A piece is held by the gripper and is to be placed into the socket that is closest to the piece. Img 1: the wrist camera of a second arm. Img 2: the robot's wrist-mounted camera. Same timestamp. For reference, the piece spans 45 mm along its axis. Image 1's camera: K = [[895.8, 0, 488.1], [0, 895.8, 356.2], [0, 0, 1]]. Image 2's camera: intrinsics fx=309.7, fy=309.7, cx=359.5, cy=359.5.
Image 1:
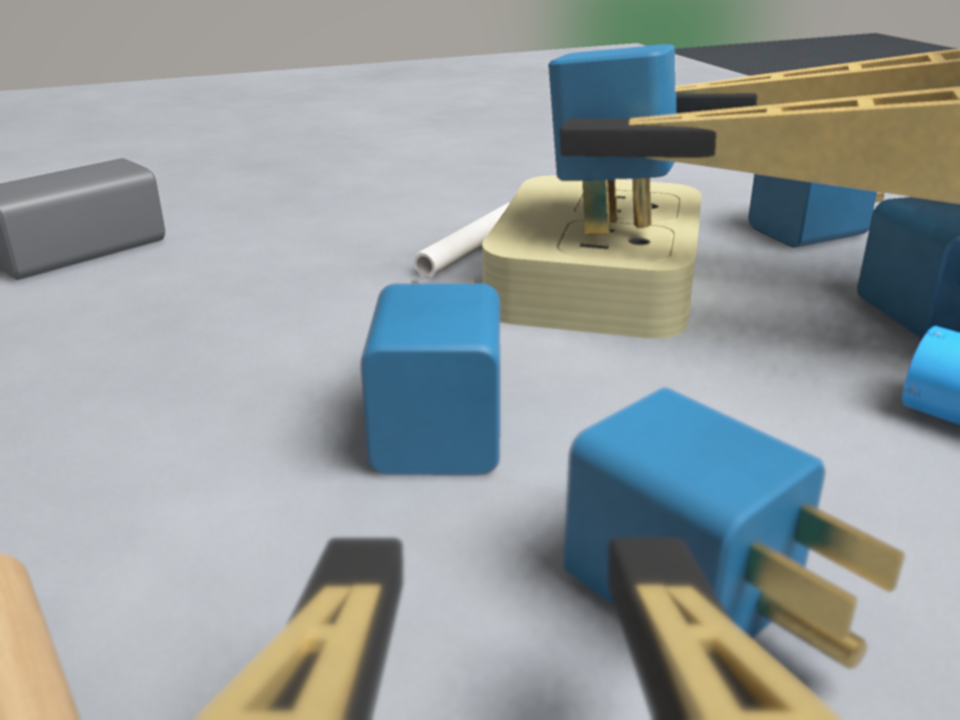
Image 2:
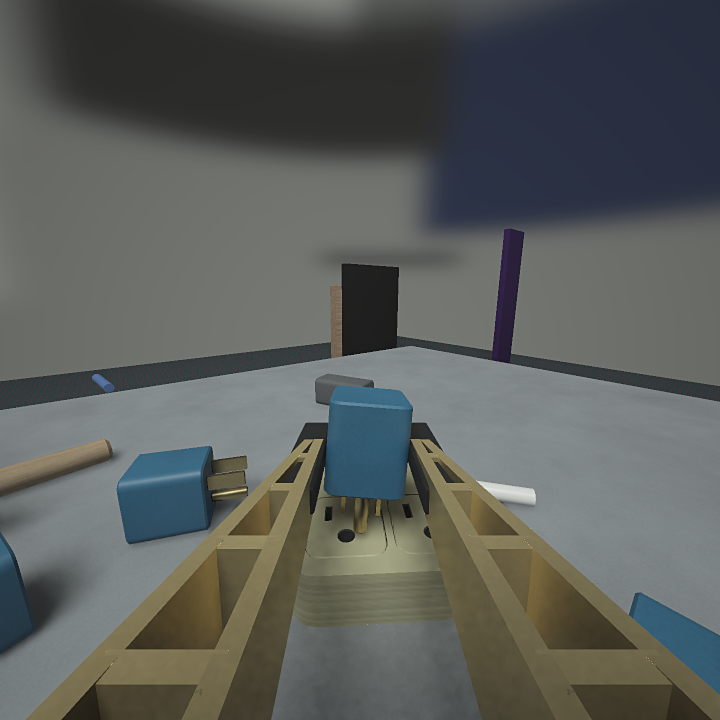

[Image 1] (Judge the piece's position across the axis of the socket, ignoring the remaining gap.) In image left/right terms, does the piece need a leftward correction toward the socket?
Yes

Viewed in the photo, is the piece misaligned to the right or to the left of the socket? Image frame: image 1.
Right

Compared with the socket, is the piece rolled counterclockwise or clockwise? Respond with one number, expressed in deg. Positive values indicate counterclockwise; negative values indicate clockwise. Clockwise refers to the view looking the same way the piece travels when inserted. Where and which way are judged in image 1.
-3

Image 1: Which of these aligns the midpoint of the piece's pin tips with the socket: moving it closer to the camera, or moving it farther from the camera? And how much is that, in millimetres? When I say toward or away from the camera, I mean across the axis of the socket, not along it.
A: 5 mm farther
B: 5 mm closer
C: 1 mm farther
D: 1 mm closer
B

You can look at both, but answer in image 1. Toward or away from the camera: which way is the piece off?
Away from the camera

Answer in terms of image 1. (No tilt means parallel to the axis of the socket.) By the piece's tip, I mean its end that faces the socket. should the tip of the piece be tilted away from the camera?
yes

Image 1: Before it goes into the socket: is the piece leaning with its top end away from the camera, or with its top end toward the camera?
away

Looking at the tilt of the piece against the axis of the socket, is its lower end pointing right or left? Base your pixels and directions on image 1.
Right

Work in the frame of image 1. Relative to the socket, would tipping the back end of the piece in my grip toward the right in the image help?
Yes

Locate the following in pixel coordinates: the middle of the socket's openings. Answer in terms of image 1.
x=616, y=239

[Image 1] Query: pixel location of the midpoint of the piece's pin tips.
x=620, y=227

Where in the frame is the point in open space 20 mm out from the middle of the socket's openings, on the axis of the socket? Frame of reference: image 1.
x=621, y=165

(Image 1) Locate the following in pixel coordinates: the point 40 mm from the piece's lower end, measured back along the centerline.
x=613, y=72

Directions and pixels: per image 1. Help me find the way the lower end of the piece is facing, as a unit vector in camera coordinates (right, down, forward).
[0.10, 0.92, 0.37]

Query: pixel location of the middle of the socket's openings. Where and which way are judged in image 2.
x=346, y=522

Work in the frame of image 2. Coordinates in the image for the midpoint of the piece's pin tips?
x=359, y=519

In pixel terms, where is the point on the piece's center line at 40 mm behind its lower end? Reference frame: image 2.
x=369, y=408

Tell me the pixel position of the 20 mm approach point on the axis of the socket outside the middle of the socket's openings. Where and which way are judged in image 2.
x=345, y=472

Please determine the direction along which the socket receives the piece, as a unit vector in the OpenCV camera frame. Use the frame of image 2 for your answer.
[0.00, 0.98, 0.22]

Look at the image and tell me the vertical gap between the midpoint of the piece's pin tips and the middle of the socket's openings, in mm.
2 mm

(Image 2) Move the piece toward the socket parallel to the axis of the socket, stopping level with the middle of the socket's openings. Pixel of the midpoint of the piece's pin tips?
x=359, y=523

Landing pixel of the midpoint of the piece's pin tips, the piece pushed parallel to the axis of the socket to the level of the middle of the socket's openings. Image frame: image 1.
x=620, y=233
